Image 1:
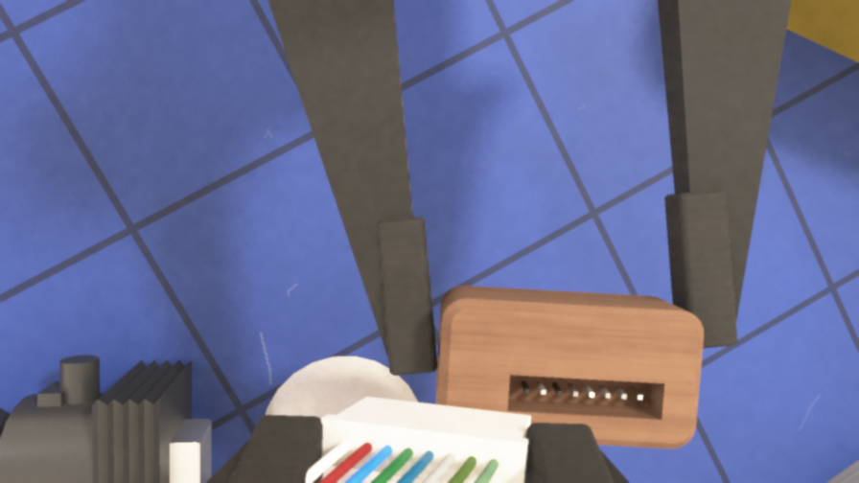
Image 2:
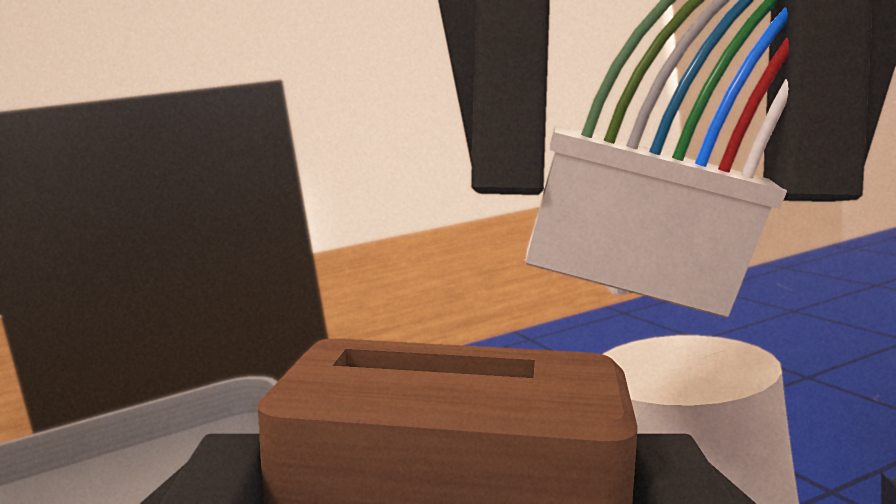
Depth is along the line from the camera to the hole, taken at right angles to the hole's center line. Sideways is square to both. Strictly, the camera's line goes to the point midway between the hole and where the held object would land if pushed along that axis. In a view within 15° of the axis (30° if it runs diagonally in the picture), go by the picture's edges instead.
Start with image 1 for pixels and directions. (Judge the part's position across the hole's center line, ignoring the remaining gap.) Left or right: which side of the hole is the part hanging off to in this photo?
left
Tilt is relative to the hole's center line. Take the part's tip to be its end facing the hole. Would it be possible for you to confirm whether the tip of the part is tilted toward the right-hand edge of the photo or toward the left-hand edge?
It is tilted toward the right-hand edge.
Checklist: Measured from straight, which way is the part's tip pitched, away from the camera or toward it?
The tip is pitched 10° away from the camera.
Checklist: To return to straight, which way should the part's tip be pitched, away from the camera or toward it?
The tip should be pitched 10° toward the camera.
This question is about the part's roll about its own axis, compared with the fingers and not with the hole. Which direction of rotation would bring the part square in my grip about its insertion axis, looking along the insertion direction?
Counterclockwise
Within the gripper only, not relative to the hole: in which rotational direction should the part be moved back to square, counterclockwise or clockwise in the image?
Counterclockwise
